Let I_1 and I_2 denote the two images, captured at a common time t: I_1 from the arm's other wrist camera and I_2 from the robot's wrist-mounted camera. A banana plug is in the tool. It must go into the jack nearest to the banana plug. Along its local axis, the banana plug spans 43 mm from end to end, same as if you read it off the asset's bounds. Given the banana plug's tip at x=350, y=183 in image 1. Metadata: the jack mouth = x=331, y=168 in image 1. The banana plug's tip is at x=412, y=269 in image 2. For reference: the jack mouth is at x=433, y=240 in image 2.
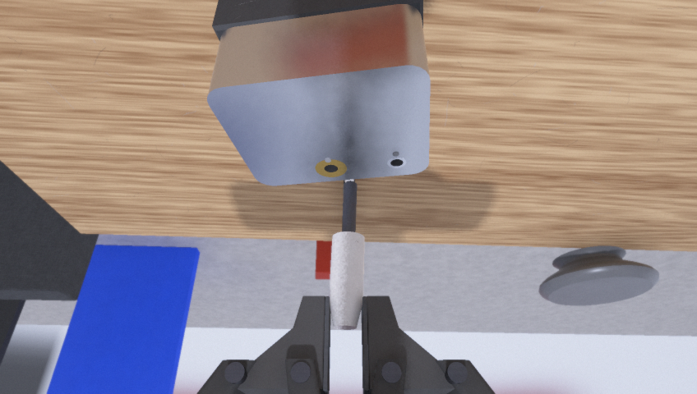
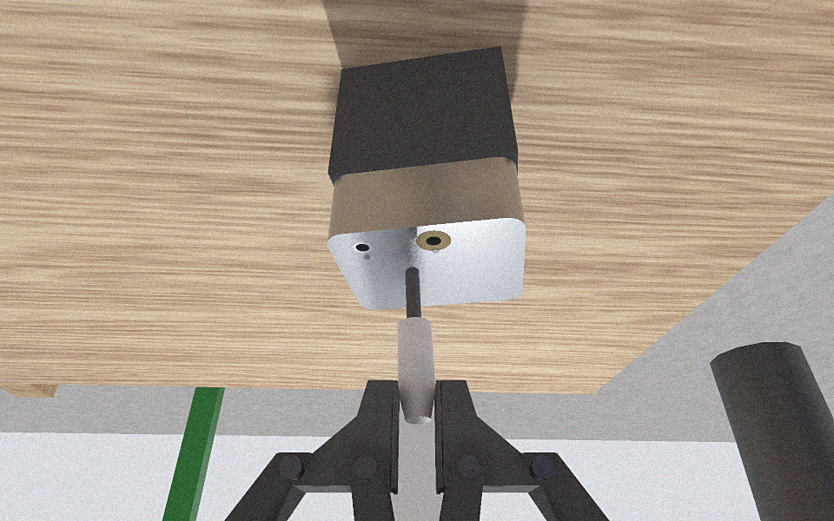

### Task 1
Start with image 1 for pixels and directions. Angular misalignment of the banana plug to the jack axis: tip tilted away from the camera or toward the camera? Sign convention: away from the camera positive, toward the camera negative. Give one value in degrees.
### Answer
-3

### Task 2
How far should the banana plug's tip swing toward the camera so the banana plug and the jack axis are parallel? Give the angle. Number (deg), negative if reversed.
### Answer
-3

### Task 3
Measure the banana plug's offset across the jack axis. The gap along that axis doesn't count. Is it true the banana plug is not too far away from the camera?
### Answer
Yes

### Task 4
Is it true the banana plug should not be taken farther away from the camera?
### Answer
No

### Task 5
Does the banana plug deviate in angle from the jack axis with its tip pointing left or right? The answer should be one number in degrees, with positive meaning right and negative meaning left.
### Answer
2

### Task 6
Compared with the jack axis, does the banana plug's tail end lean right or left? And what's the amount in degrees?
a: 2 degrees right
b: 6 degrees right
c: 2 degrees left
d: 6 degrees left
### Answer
c
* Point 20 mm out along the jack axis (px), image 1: x=329, y=224
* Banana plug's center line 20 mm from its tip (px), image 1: x=348, y=244
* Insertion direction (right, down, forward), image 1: [0.00, -0.86, 0.51]
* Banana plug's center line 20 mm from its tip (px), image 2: x=414, y=332
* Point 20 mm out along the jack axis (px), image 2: x=435, y=302
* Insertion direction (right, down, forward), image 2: [0.00, -0.84, 0.54]
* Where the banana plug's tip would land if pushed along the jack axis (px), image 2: x=412, y=247
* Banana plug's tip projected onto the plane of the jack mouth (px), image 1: x=350, y=162
